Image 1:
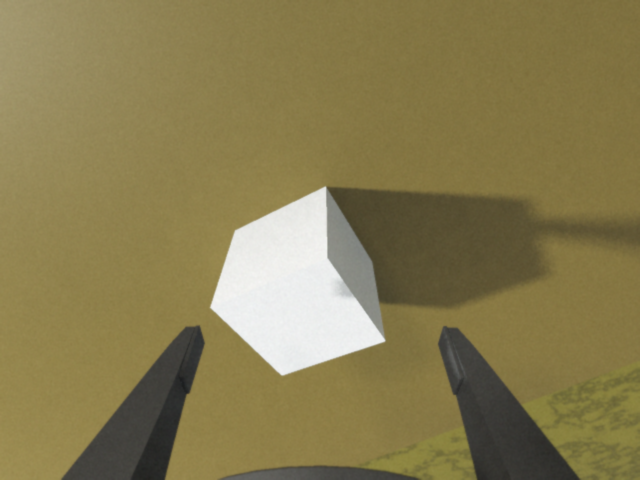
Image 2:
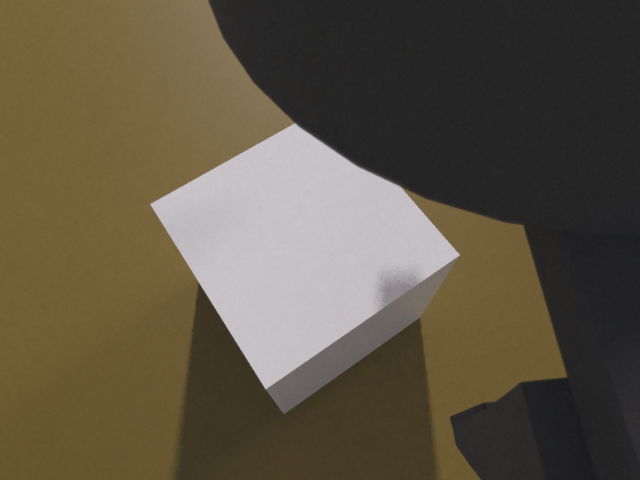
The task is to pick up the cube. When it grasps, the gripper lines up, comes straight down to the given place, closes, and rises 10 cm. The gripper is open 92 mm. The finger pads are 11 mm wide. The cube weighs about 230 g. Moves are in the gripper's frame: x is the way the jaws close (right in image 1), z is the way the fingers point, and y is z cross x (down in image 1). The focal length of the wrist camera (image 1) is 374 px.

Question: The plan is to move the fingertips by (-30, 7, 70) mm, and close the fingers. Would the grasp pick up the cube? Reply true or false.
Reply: false

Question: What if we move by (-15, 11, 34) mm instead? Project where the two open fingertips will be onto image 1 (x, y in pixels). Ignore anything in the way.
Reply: (193, 292) and (385, 292)

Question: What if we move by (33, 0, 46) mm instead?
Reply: (295, 258) and (484, 259)

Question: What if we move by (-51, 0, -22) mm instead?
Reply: (35, 385) and (305, 386)

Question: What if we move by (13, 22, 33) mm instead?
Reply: (254, 309) and (441, 310)

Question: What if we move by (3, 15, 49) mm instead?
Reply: (237, 276) and (415, 276)

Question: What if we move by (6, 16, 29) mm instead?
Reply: (237, 308) and (430, 308)

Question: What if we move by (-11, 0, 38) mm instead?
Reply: (198, 269) and (395, 270)

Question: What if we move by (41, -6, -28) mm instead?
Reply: (304, 392) and (594, 393)
